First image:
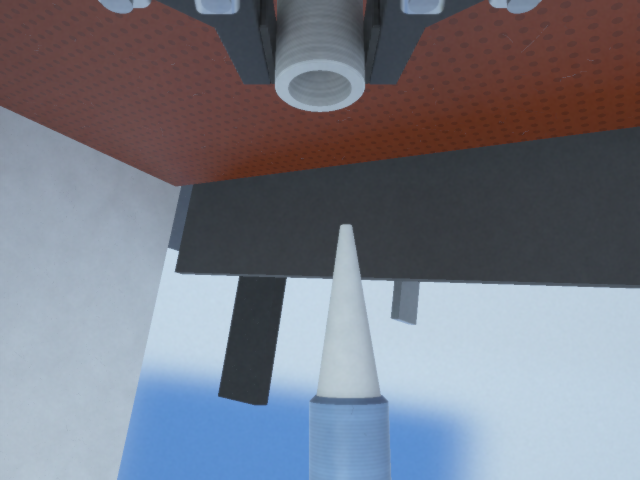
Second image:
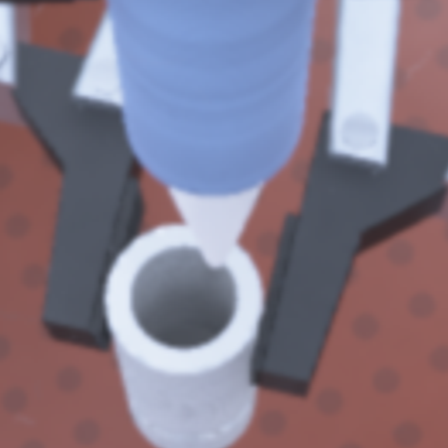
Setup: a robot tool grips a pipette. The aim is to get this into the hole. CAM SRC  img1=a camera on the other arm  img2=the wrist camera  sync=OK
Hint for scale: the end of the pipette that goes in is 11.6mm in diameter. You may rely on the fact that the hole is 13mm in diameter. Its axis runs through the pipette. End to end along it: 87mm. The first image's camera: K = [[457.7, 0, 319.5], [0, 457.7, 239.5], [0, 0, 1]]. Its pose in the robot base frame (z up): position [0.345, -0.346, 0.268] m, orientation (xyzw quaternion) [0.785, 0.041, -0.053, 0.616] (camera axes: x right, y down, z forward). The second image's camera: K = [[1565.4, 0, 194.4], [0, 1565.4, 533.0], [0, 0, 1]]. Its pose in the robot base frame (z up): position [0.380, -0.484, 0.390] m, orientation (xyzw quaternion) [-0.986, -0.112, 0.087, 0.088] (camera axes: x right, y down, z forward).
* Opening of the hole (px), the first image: (320, 89)
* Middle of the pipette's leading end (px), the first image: (346, 225)
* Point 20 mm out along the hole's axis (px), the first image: (320, 181)
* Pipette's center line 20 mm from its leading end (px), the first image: (347, 329)
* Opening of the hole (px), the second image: (183, 297)
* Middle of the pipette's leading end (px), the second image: (216, 255)
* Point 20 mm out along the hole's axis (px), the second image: (178, 236)
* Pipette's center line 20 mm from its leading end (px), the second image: (215, 176)
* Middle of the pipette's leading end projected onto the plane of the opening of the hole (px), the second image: (218, 337)
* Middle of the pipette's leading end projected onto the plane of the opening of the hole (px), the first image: (344, 99)
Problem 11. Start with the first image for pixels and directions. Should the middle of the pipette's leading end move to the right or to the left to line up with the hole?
Left
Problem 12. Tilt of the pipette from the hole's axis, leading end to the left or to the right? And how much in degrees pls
0°
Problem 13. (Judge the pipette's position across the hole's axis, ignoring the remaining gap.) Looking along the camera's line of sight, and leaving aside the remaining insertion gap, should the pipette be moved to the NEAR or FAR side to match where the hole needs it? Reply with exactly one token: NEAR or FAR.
NEAR
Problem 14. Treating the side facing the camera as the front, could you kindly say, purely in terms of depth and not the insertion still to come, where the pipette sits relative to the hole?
Behind it
